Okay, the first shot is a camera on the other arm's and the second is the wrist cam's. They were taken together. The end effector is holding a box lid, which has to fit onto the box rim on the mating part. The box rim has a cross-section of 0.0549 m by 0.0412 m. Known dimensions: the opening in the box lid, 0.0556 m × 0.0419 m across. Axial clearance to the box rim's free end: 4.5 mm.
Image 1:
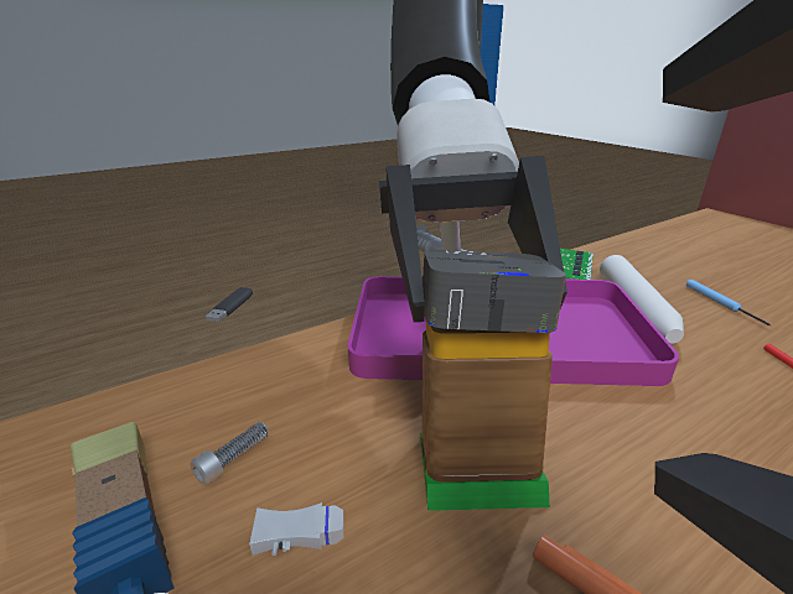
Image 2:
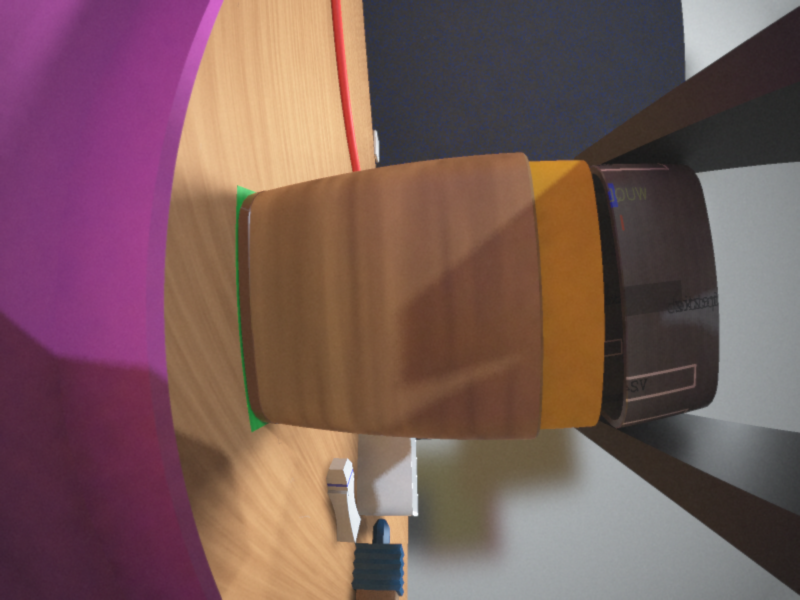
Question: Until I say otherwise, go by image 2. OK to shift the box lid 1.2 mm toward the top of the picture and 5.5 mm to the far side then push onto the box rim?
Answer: No. That move goes the wrong way. Tilt the box lid's back end 4° toward the bottom of the picture and 3° to the near side, pivoting on its leading end. Shift the box lid 1.2 mm toward the top of the picture and 5.5 mm to the near side. Then push it straight on.
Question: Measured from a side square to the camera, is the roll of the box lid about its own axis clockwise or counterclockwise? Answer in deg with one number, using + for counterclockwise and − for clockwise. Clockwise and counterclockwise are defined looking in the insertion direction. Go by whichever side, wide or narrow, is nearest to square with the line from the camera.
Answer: 3
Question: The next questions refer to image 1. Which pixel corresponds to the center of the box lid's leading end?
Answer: (484, 313)
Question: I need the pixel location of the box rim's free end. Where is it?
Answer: (484, 318)
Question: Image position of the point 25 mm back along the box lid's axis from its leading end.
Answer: (490, 262)
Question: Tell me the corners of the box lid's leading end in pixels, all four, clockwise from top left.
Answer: (419, 296), (530, 301), (562, 334), (427, 328)
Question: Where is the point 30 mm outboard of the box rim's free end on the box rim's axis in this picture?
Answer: (486, 259)
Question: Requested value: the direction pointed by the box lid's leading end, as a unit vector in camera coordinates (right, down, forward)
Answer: [-0.05, 0.95, 0.31]
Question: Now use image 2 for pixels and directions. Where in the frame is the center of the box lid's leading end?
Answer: (589, 297)
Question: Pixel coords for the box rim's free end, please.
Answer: (577, 293)
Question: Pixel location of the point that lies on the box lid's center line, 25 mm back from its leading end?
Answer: (667, 287)
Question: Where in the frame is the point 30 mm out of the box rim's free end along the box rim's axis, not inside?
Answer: (680, 288)
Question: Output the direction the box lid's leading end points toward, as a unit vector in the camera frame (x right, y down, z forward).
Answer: [-0.97, 0.11, 0.22]
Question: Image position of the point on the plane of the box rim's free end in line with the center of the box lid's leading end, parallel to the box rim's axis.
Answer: (572, 298)
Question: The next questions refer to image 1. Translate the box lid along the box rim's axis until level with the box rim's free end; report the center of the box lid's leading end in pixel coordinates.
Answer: (484, 322)
